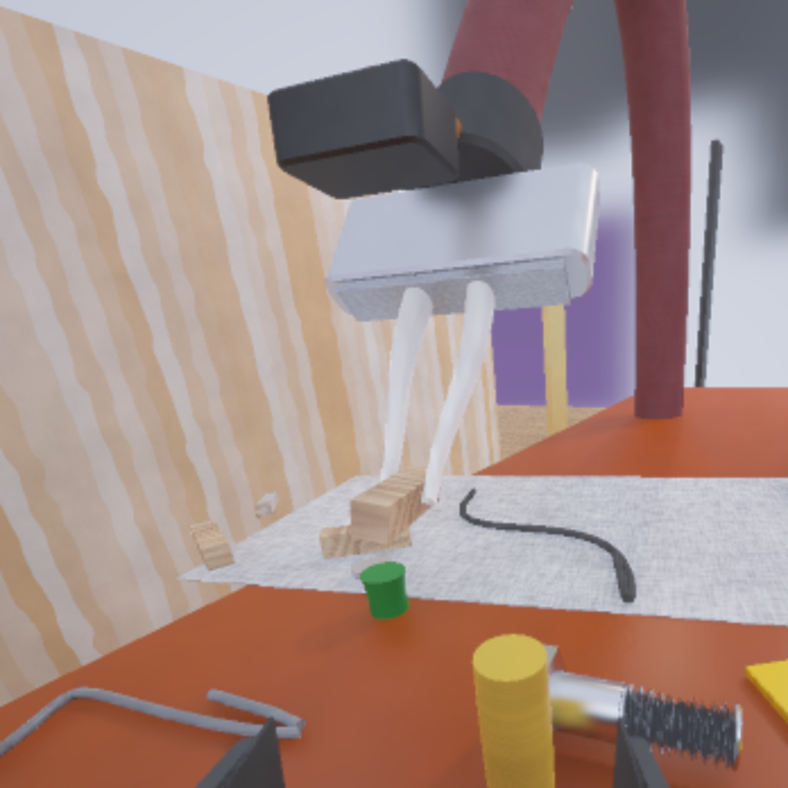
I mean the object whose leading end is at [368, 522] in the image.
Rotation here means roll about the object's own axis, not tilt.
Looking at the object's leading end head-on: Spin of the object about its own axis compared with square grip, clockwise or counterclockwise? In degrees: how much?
clockwise, 10.1°
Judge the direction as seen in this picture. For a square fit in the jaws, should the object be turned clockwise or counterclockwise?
counterclockwise
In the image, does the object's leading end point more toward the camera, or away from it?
toward
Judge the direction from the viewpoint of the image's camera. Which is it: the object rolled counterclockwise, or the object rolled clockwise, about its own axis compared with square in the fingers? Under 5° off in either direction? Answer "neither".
clockwise
